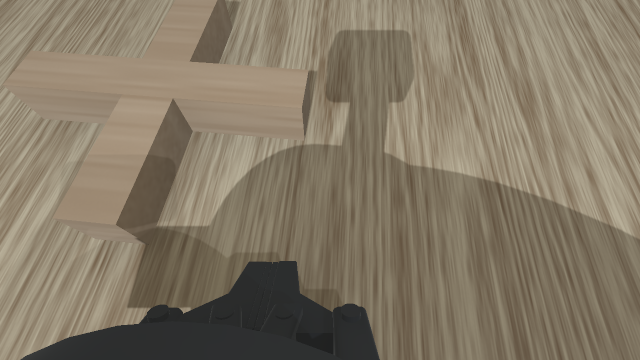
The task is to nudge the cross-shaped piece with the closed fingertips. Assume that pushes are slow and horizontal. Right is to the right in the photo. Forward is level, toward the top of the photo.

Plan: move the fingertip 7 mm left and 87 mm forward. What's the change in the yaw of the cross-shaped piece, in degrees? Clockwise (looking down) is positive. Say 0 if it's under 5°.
-23

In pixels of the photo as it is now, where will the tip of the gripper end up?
(272, 76)

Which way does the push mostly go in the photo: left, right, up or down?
up

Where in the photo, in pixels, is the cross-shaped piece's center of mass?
(168, 95)
